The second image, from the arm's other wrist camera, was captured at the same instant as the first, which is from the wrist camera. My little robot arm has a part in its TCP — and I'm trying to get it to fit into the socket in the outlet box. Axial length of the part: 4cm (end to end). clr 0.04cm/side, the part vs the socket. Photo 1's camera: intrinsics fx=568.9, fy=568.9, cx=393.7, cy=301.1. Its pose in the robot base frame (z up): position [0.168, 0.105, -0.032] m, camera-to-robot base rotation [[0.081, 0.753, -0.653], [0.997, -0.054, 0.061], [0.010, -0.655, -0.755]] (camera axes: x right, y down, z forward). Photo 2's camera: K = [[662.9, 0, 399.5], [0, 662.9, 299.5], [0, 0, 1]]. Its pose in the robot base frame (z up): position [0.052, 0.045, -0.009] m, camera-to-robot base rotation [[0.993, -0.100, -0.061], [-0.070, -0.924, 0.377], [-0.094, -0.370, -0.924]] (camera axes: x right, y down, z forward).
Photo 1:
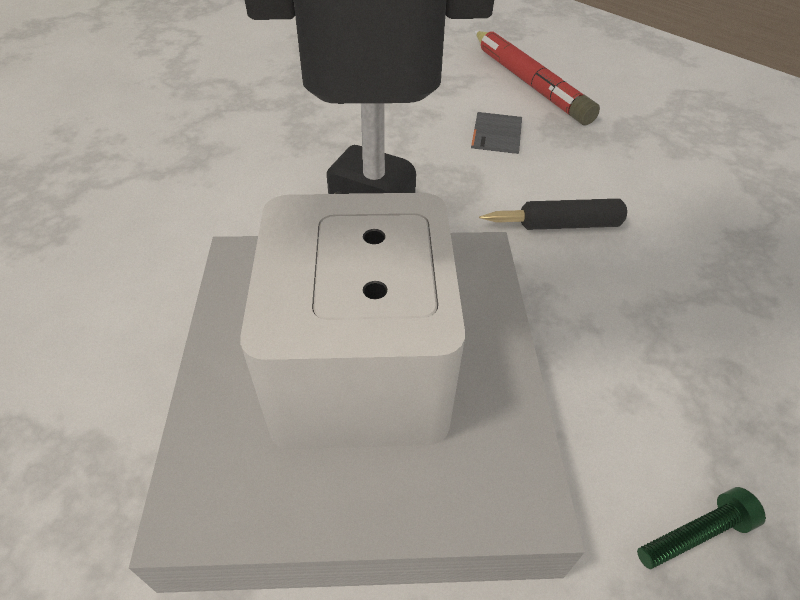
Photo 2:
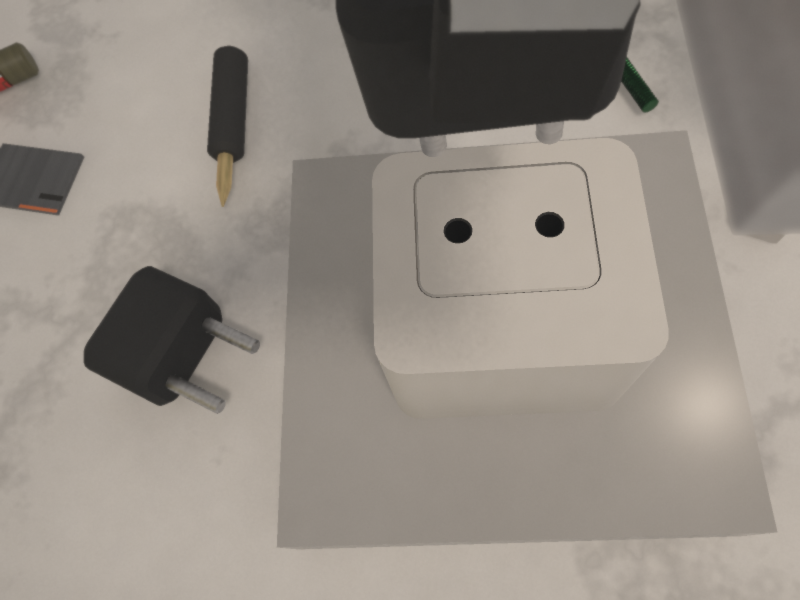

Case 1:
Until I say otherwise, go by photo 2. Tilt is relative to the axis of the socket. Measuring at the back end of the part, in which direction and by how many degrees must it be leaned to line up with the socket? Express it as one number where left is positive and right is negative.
-4°
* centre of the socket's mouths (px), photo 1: (374, 262)
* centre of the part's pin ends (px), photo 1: (373, 150)
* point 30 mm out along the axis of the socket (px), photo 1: (372, 162)
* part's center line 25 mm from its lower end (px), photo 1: (371, 30)
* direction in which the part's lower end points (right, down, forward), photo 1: [-0.01, 0.70, 0.71]
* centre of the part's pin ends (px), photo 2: (491, 141)
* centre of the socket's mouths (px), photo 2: (503, 227)
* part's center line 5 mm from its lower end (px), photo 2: (490, 123)
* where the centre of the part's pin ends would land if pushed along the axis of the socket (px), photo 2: (486, 227)
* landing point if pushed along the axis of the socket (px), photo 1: (375, 252)

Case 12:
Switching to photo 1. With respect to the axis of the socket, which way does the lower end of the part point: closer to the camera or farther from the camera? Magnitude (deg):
closer, 4°

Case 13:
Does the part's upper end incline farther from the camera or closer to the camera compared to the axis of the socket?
farther
